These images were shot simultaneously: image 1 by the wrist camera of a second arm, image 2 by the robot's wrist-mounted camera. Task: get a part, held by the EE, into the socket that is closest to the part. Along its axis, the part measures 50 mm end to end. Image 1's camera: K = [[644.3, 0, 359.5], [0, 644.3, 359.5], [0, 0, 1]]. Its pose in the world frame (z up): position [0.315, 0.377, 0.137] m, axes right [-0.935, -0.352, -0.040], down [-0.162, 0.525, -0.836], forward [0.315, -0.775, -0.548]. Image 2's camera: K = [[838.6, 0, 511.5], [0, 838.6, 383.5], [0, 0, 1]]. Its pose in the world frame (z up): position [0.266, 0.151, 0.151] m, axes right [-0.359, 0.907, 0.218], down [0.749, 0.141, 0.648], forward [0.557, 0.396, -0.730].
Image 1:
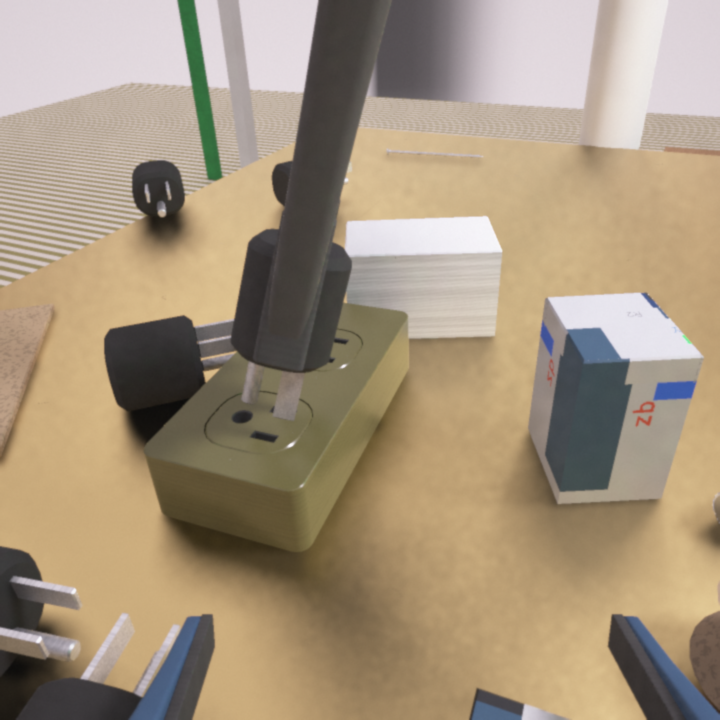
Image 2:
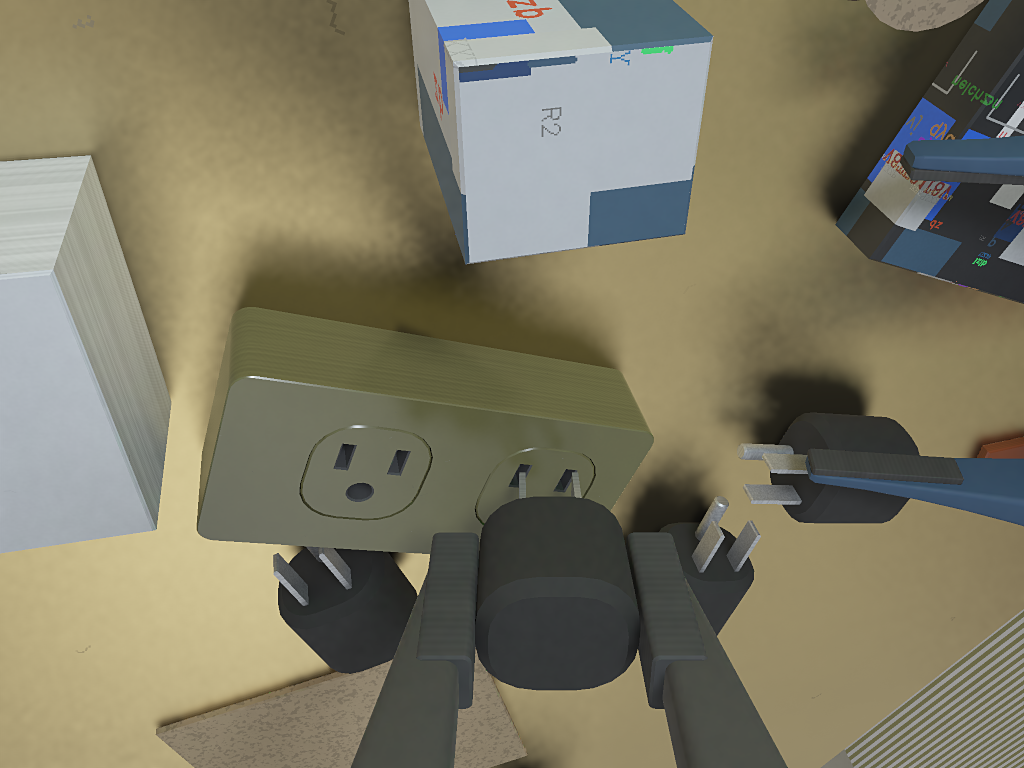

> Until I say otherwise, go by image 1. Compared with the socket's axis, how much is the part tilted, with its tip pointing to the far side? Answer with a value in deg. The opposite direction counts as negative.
-9.1

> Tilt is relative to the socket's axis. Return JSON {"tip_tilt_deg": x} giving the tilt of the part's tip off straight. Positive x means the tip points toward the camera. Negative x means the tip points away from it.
{"tip_tilt_deg": 9.1}

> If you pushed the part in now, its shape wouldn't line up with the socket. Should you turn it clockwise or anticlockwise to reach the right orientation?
Turn it clockwise.

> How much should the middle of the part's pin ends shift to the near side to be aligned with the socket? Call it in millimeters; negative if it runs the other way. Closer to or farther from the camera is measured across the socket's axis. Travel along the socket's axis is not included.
-2.2

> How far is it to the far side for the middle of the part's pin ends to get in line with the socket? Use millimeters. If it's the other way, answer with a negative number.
2.2

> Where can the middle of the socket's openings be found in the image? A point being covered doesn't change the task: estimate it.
(259, 420)

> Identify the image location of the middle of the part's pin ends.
(268, 405)

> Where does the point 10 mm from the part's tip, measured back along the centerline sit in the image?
(275, 375)

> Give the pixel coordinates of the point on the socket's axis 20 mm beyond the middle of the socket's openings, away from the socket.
(250, 366)

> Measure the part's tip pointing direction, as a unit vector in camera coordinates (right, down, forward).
[-0.24, 0.91, 0.34]

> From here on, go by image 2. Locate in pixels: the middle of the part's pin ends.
(547, 500)

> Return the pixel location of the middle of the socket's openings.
(535, 492)

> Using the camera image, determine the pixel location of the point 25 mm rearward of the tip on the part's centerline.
(552, 563)

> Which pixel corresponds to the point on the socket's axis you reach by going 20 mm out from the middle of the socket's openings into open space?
(555, 554)

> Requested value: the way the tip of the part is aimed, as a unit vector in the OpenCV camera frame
[0.00, -0.43, 0.90]

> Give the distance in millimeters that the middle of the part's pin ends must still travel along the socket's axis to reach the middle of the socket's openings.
6.6 mm

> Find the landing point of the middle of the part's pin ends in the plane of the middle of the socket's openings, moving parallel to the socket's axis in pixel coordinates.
(541, 481)

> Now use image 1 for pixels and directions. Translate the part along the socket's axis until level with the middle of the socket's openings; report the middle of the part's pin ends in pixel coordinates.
(271, 422)
